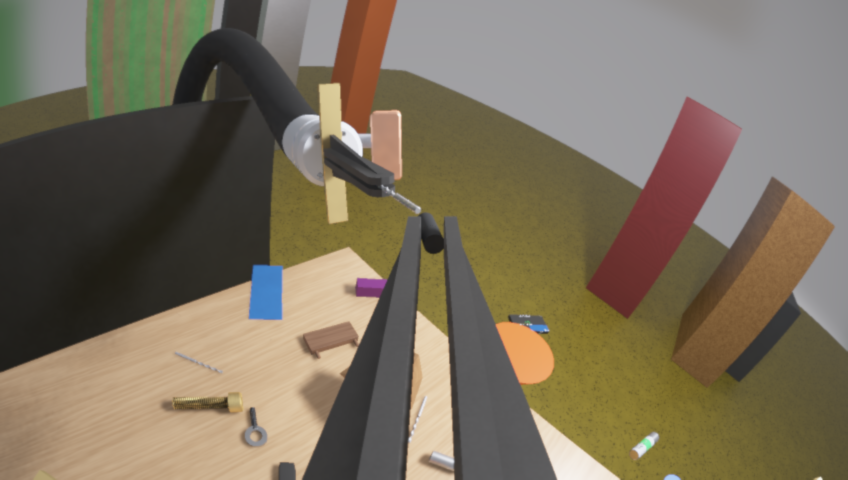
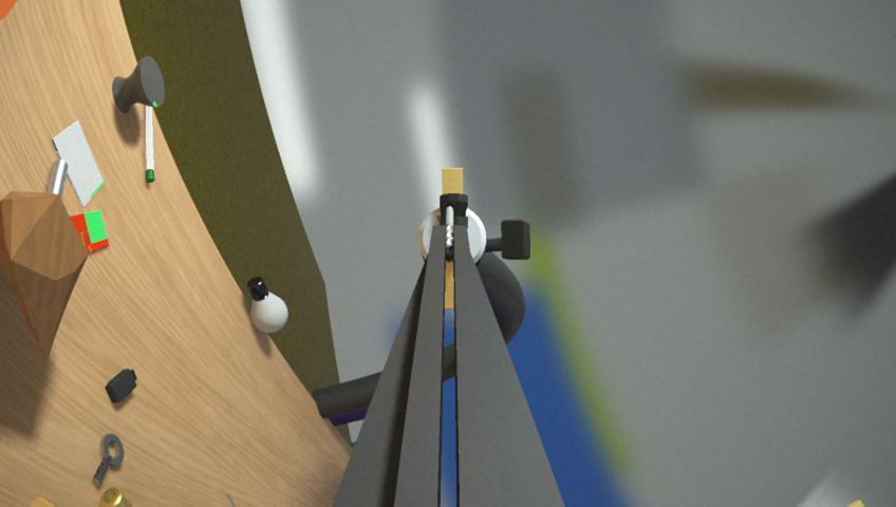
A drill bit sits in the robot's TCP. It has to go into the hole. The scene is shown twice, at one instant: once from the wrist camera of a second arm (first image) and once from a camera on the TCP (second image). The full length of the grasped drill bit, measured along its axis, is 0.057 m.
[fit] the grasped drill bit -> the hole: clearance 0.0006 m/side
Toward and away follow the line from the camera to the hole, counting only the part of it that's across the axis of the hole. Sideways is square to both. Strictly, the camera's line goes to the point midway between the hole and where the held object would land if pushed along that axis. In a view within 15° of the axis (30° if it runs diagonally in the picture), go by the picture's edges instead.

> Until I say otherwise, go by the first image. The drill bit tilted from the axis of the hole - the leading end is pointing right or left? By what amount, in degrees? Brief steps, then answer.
Leading end at (417,210)
30 mm back along its center line: (393,194)
If it were straight, that would be at (410,192)
The difference has a component of 17.0 px left
At about 1.91 px/mm, that's 17.0 / 1.91 = 8.9 mm
Its tail end leans asin(8.9 / 30) = 17° that way, so its leading end points right
Answer: 17° right

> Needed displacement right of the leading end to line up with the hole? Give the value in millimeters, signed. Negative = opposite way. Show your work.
Leading end at (417,210), hole at (424,221)
Gap along the axis ≈ 13.7 mm
Pushed straight in, it lands at (422,221)
Its miss has a component of 2.6 px left
Scale that way ≈ 2.39 px/mm
Offset = 2.6 / 2.39 = 1.1 mm
Answer: 1.1
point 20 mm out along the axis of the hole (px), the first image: (418,206)
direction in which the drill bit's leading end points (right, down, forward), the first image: [0.45, 0.36, -0.82]
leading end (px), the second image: (449,209)
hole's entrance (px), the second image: (449,208)
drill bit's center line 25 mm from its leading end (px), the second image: (449,226)
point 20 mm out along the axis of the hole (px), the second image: (449,206)
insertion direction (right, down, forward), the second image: [0.00, -0.08, 1.00]
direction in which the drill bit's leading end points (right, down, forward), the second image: [0.00, -0.39, 0.92]
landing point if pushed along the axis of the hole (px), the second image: (449,210)

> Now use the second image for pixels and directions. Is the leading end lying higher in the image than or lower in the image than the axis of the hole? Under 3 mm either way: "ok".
ok
